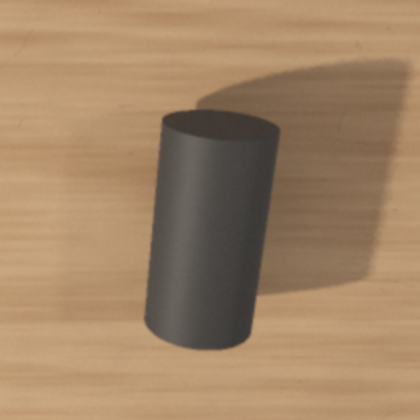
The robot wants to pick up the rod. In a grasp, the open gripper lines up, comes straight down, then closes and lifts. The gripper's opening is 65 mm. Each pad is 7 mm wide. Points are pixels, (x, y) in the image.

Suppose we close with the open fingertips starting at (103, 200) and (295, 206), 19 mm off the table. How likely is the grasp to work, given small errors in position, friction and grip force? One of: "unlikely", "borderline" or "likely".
likely
